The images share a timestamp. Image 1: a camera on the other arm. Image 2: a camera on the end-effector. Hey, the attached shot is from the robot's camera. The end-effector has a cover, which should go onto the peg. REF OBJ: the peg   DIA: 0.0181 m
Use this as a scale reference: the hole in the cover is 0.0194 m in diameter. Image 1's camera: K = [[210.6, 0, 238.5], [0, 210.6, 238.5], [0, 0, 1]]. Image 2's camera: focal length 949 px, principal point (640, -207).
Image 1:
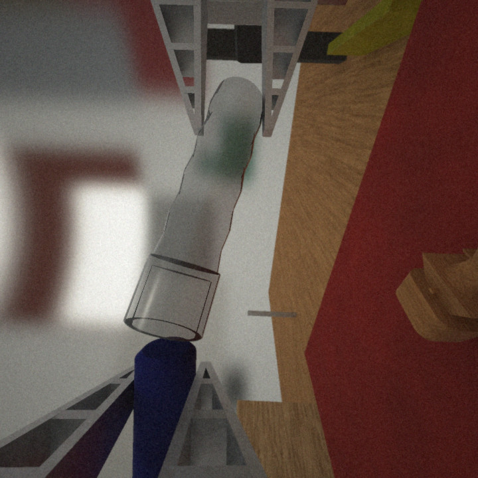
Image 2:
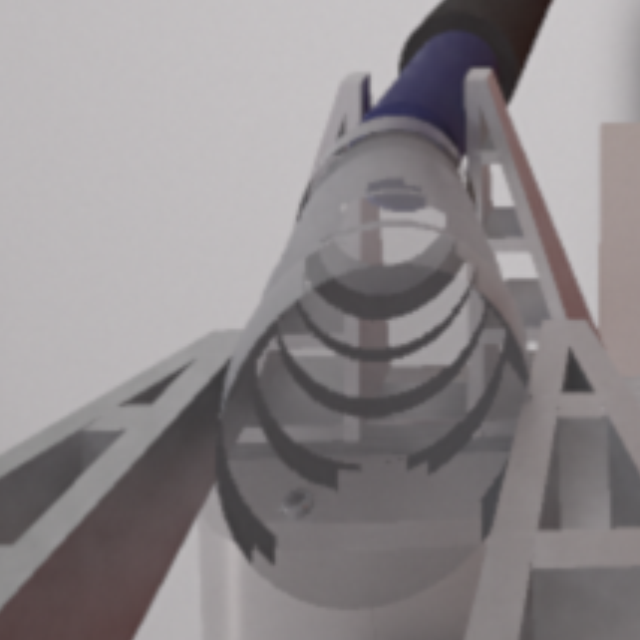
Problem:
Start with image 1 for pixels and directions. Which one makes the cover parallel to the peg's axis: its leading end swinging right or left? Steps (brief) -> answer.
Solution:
Leading end at (164, 328)
50 mm back along its center line: (212, 184)
If it were straight, that would be at (167, 163)
The difference has a component of 47.6 px right
At about 3.08 px/mm, that's 47.6 / 3.08 = 15.5 mm
Its tail end leans asin(15.5 / 50) = 18° that way, so its leading end points left
Answer: Right
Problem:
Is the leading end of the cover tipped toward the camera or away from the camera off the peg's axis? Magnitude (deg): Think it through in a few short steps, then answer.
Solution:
If it were straight, the cover would be seen about 69° from end-on
It's seen about 78° from end-on
Its tail end leans 78 - 69 = 9° away from the camera, so its leading end points toward the camera
Answer: 9° toward
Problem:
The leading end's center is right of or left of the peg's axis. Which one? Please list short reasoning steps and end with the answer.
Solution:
Leading end at (164, 328), peg at (166, 346)
Gap along the axis ≈ 6.7 mm
Pushed straight on, it lands at (164, 350)
Its miss has a component of 2.6 px left
Scale that way ≈ 3.49 px/mm
Offset = 2.6 / 3.49 = 0.7 mm
Answer: Left
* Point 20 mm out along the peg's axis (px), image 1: (168, 282)
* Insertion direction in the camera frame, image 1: [-0.01, 1.00, -0.02]
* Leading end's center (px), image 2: (389, 196)
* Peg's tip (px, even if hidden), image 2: (399, 162)
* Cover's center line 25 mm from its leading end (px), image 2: (387, 229)
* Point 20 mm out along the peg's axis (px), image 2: (362, 219)
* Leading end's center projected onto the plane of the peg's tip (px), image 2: (400, 178)
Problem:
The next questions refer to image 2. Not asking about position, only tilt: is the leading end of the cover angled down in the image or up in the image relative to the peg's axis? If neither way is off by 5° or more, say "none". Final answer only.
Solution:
Down
